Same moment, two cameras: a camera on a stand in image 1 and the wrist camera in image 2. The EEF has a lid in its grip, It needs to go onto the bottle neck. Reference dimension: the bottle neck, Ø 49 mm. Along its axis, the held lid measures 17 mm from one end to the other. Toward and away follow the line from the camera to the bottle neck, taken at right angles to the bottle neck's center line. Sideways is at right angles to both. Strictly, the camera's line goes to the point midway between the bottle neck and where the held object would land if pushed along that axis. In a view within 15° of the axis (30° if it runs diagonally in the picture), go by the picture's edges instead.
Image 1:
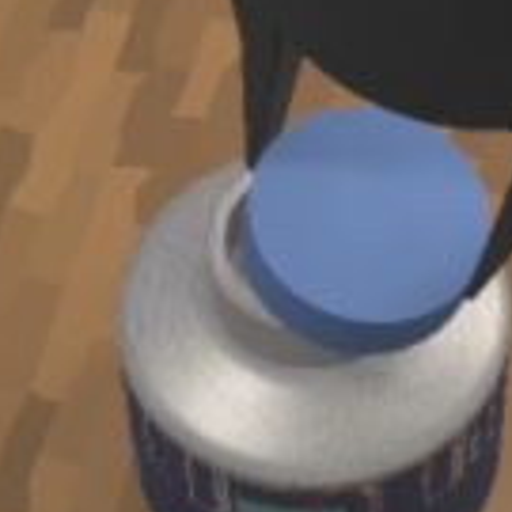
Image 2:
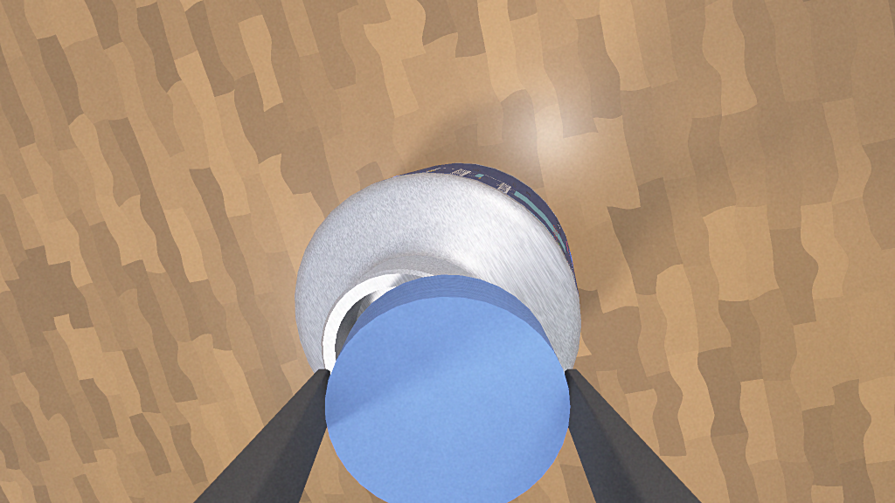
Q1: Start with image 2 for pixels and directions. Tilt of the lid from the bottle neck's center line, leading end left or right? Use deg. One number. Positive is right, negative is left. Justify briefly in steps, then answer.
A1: Leading end at (447, 376)
10 mm back along its center line: (447, 397)
If it were straight, that would be at (439, 396)
The difference has a component of 7.8 px right
At about 4.36 px/mm, that's 7.8 / 4.36 = 1.8 mm
Its rear end leans asin(1.8 / 10) = 10° that way, so its leading end points left
Answer: -10
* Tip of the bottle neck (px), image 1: (312, 235)
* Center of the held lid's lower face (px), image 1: (358, 245)
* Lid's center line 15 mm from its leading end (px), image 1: (369, 213)
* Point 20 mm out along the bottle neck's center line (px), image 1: (310, 184)
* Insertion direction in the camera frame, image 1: [-0.01, 0.68, 0.73]
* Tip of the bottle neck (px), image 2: (405, 358)
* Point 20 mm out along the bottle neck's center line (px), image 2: (382, 396)
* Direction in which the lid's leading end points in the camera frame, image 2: [0.00, -0.24, 0.97]
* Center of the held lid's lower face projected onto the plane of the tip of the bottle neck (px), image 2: (451, 366)
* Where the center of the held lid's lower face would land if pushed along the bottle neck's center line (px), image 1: (358, 261)
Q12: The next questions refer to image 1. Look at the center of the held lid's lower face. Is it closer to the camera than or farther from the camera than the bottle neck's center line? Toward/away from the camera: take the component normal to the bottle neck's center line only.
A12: Closer
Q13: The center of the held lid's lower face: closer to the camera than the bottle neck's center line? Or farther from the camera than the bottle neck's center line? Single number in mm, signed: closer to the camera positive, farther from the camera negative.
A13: 7.1
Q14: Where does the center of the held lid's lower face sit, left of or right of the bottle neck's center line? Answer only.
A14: Right
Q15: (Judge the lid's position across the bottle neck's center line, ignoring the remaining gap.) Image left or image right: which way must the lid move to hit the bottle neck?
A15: Image left
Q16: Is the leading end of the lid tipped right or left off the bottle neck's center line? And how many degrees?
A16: Left, 9°
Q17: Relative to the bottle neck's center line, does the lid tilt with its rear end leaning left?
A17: No
